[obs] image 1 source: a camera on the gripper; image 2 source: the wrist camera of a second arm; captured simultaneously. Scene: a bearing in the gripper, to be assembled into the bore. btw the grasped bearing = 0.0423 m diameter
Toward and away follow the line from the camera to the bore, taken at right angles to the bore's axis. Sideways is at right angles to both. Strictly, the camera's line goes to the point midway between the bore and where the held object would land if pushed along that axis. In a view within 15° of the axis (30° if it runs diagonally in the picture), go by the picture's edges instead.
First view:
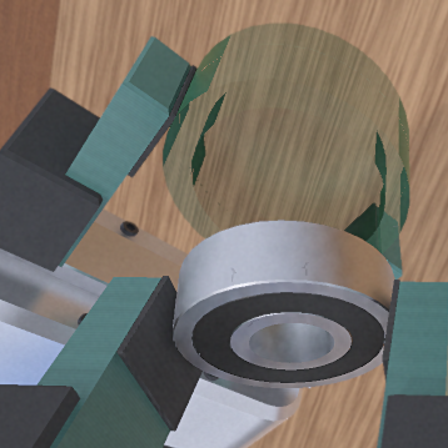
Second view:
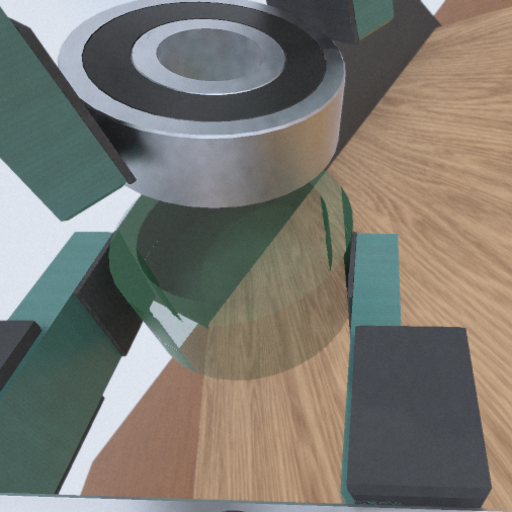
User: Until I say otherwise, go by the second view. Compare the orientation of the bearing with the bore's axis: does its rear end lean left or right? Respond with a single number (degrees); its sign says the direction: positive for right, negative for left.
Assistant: +8.2

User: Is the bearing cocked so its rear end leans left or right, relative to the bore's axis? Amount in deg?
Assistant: Right, 8.2 deg

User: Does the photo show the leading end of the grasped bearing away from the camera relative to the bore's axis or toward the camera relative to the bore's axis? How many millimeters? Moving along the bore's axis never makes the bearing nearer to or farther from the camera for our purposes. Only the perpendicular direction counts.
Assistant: Toward, 2.3 mm

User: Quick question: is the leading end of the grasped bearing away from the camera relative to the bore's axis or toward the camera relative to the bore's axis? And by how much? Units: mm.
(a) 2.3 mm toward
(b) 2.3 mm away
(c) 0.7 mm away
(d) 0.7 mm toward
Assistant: a

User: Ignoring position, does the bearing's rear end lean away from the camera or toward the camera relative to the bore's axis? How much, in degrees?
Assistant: Toward, 5.2 deg

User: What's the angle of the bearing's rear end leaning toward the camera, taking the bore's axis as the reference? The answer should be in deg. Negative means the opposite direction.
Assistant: +5.2

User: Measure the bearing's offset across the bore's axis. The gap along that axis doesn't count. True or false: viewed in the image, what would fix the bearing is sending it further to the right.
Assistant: False
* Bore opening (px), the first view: [291, 195]
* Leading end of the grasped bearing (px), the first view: [292, 290]
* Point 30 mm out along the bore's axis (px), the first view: [272, 293]
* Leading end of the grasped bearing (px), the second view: [221, 123]
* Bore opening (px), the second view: [234, 224]
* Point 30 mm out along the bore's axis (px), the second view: [189, 101]
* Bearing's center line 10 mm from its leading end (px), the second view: [213, 70]
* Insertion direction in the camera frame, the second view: [0.03, 0.62, 0.78]
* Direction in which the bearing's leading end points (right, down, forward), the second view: [-0.14, 0.60, 0.79]
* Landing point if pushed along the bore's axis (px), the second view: [253, 225]
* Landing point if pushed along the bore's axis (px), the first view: [306, 207]
